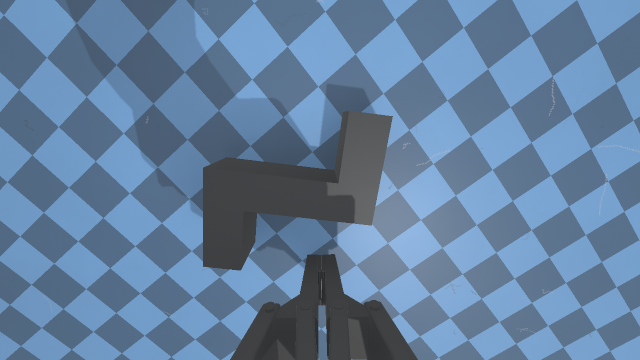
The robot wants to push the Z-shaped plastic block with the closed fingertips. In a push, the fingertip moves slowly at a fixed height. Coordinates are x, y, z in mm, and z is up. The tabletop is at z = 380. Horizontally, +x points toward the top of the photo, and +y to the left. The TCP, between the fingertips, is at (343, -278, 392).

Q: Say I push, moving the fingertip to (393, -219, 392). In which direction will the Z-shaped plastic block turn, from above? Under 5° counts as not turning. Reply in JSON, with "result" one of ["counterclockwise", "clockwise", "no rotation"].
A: {"result": "clockwise"}

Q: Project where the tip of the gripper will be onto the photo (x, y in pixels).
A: (214, 192)

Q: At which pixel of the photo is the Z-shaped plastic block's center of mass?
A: (293, 188)

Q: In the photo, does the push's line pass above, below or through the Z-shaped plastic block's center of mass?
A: Below it

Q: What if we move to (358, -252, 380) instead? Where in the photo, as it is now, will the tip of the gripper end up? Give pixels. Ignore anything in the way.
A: (280, 239)
